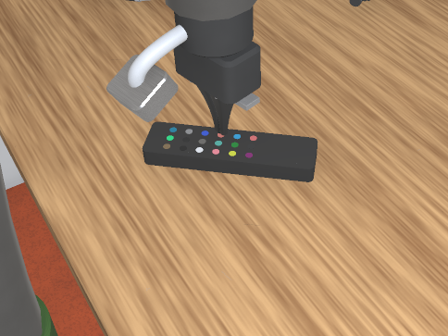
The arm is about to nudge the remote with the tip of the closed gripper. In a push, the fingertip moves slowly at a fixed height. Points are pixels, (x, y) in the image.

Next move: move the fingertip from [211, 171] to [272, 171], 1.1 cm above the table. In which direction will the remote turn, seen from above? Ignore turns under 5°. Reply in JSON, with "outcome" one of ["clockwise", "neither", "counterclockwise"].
{"outcome": "neither"}
